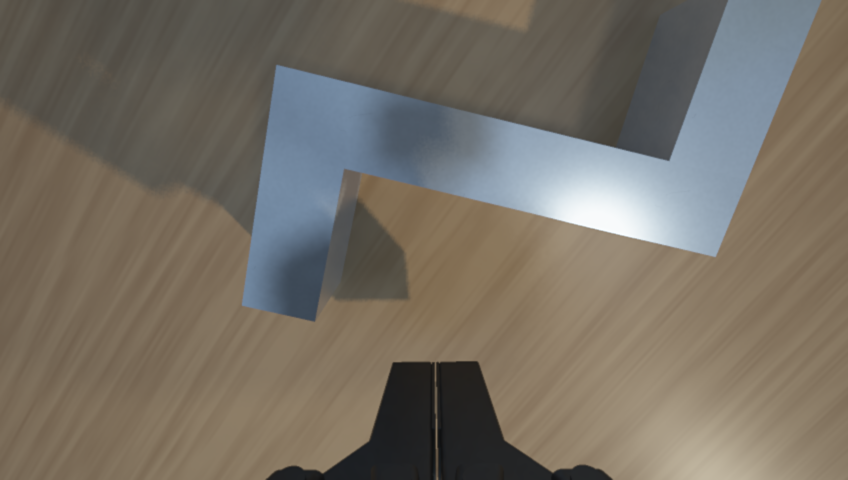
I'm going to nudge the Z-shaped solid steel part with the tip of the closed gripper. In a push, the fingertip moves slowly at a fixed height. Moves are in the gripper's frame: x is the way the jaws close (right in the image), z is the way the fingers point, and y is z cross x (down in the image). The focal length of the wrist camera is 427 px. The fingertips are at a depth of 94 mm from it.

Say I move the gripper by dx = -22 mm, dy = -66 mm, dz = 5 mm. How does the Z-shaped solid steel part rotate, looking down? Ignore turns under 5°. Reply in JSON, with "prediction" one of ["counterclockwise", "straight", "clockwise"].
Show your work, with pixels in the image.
The push goes from (435, 385) to (312, 69).
In the image, it goes mostly up.
The center of mass is at (495, 161). Projected to the push's height, it's at (499, 163).
The push's line passes left of the center of mass.
Pushing up, left of the center of mass, turns it clockwise.
Answer: {"prediction": "clockwise"}
